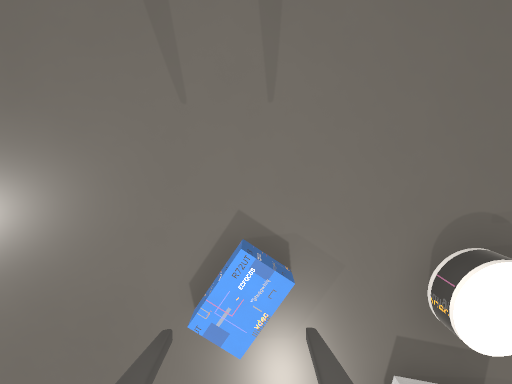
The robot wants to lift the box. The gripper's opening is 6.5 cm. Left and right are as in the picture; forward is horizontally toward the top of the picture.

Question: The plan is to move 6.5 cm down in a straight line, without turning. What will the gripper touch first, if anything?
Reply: Nothing
